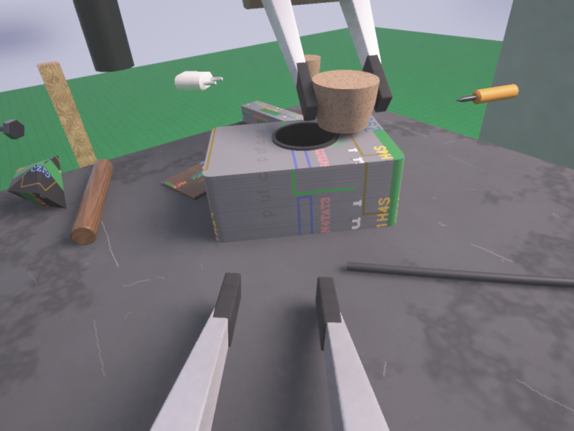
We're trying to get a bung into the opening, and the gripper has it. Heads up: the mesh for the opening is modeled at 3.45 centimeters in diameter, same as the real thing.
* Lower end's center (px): [342, 123]
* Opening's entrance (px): [305, 134]
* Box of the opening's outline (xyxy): [275, 123, 335, 146]
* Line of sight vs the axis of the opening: 68 degrees
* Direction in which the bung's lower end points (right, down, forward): [0.02, 0.81, 0.59]
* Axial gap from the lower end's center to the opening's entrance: 3 mm
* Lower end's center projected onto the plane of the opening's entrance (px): [342, 129]
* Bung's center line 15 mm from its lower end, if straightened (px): [343, 97]

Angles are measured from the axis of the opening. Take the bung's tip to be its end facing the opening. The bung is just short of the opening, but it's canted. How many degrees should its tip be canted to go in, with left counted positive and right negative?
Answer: -2°

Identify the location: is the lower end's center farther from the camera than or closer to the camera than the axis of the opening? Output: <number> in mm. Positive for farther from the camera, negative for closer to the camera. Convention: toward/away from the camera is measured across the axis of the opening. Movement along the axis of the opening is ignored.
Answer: 6
